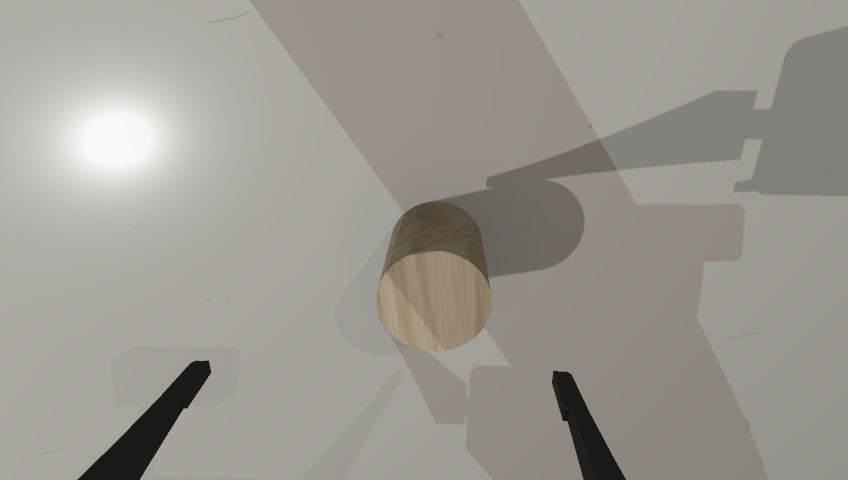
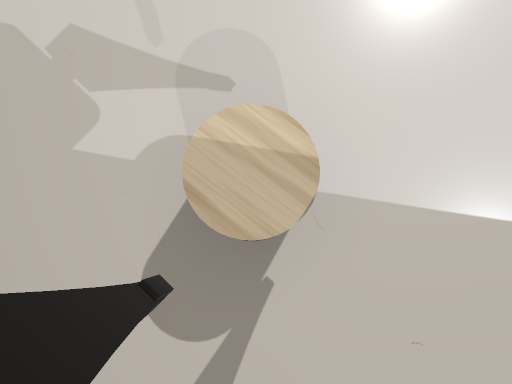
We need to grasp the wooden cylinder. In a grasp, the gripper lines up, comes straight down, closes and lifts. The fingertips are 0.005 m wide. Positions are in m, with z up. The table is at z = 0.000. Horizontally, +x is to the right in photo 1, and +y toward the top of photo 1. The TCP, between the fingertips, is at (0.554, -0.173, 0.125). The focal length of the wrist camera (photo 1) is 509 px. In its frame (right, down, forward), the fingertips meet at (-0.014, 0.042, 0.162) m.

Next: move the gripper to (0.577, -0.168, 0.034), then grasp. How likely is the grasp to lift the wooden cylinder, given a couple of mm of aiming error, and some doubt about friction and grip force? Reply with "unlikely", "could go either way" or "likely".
could go either way

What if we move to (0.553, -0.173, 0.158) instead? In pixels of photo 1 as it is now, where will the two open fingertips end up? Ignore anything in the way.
(151, 445) and (573, 460)

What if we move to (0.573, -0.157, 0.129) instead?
(257, 332) and (626, 342)

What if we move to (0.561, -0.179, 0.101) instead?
(258, 341) and (556, 349)

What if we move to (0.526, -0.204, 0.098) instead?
(182, 386) and (458, 395)
